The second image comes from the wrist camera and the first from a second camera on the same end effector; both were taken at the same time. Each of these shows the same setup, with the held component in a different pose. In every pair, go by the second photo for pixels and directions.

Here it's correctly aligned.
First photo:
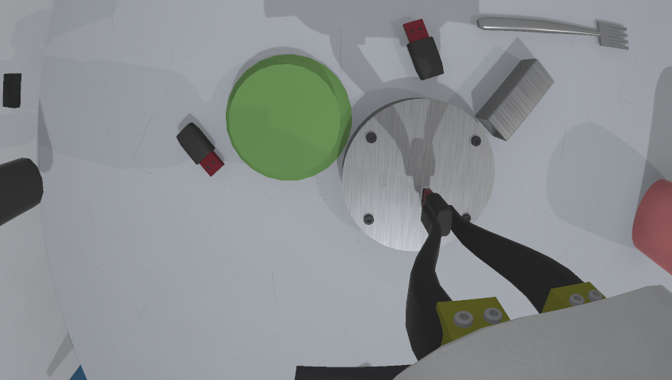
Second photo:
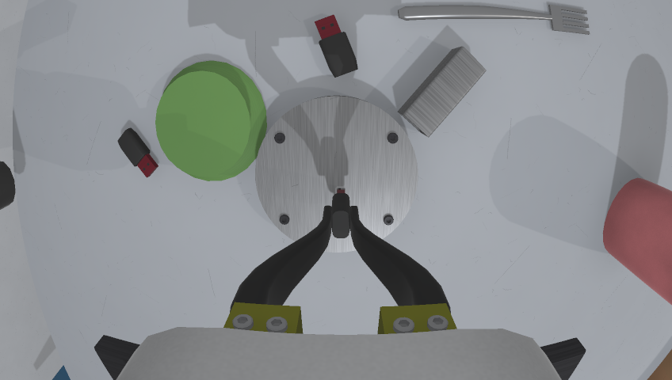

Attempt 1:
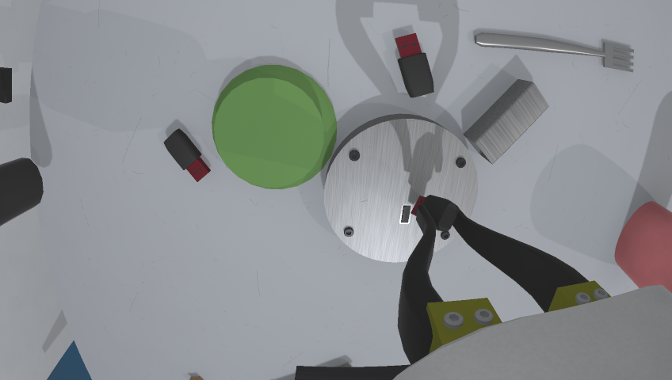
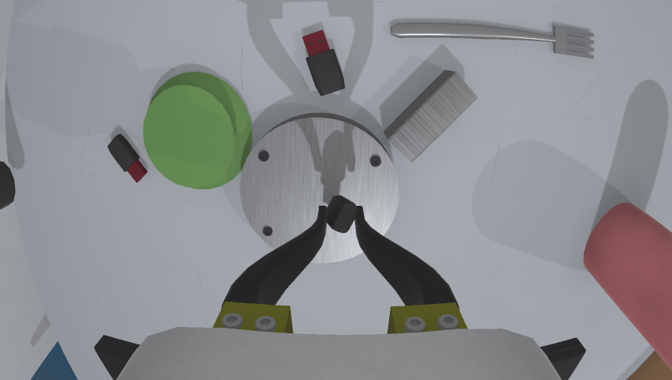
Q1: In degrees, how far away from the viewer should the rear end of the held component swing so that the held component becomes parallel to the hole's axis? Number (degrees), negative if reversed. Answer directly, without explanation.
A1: 18
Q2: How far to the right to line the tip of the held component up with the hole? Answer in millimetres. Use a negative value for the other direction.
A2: -5.1
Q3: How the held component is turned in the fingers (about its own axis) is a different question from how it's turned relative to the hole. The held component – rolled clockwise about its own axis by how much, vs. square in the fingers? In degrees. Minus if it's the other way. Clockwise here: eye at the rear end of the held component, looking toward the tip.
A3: 29
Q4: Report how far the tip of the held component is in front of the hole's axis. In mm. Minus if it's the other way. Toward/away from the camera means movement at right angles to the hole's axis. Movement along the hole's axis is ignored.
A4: 8.3
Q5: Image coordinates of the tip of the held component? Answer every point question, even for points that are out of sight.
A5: [331, 206]
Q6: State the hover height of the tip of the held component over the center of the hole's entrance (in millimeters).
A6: 3.8
